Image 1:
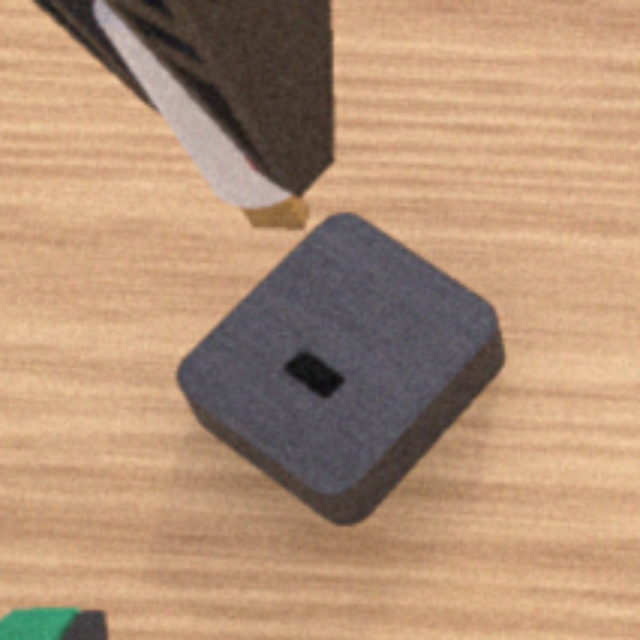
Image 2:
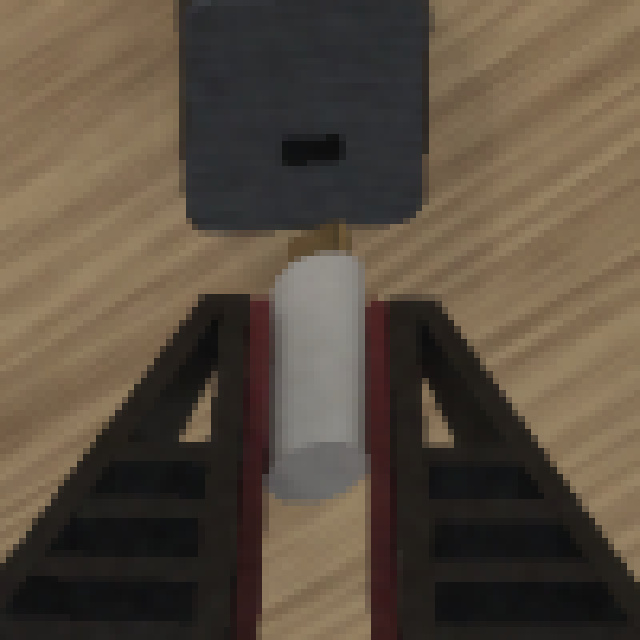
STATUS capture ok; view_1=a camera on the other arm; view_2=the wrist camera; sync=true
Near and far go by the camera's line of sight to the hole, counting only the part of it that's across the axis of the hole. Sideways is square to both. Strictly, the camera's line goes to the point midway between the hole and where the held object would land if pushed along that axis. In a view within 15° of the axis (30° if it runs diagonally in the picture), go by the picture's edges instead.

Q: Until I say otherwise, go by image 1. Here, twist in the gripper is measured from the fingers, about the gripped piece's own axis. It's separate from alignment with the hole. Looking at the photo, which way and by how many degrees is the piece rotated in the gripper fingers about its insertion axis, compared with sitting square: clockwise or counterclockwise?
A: counterclockwise, 29°

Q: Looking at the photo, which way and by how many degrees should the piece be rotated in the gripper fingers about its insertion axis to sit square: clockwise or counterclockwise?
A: clockwise, 29°

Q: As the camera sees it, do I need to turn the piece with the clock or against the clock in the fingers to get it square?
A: with

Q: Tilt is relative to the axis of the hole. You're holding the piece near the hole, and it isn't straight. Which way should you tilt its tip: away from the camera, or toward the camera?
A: away

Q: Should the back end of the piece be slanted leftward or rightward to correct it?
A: It should be slanted rightward.

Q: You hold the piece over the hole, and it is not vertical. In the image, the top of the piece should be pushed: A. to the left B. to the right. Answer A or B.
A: B

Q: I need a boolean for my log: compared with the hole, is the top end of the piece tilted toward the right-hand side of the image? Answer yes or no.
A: no

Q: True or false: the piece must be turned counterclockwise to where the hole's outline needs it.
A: False

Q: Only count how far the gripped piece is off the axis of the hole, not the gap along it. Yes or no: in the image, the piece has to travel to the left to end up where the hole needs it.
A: Yes

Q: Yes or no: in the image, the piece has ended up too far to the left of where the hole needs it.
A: No

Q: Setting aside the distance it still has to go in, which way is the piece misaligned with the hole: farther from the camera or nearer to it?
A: Farther
